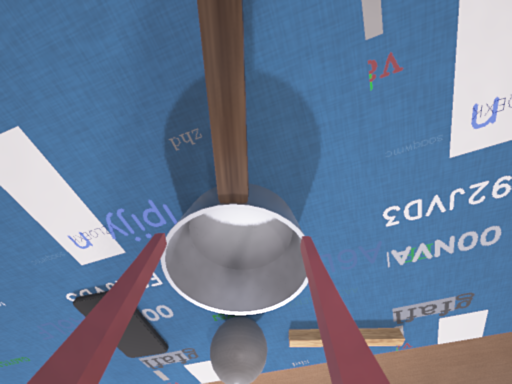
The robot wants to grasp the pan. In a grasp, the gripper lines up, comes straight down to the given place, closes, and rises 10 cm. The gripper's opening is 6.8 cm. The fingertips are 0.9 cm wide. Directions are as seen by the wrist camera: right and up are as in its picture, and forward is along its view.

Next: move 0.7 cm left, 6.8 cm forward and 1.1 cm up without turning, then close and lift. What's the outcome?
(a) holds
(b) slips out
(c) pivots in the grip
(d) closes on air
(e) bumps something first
e

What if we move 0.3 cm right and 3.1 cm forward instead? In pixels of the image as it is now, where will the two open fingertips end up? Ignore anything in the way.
(190, 228) and (295, 230)

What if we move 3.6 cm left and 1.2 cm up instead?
(94, 215) and (229, 218)
